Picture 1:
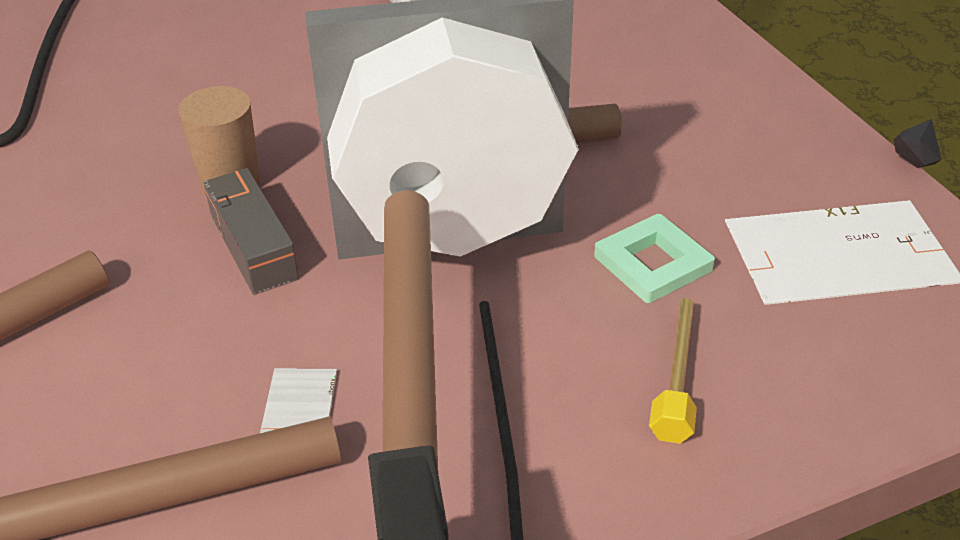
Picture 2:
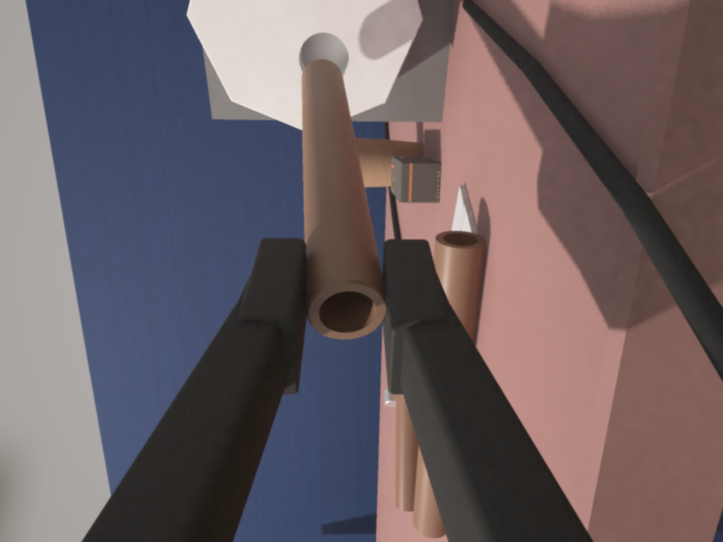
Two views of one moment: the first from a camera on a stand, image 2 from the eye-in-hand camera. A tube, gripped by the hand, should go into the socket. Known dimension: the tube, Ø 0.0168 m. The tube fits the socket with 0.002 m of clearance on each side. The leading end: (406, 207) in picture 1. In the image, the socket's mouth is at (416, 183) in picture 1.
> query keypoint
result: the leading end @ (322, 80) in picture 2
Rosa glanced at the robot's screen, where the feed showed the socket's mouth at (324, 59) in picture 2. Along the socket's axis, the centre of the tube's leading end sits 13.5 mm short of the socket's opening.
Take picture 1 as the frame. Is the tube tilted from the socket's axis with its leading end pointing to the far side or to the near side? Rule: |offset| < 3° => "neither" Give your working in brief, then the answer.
If it were straight, the tube would be seen about 39° from end-on
It's seen about 44° from end-on
Its rear end leans 44 - 39 = 5° to the far side, so its leading end points to the near side
Answer: near side

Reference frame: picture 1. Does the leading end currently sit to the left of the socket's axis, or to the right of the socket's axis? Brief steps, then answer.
Leading end at (406, 207), socket at (416, 183)
Gap along the axis ≈ 13.5 mm
Pushed straight in, it lands at (402, 185)
Its miss has a component of 14.0 px left
Scale that way ≈ 2.63 px/mm
Offset = 14.0 / 2.63 = 5.3 mm
Answer: left
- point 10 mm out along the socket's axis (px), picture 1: (420, 200)
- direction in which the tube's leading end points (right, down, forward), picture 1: [-0.05, -0.73, 0.68]
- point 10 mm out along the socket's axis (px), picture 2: (322, 64)
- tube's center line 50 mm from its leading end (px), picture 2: (328, 134)
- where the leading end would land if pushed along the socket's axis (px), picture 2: (323, 73)

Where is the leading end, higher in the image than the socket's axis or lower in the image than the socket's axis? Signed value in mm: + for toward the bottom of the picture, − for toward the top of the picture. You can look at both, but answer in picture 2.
5.4

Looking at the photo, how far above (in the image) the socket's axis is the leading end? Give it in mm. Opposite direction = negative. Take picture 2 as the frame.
-5.4
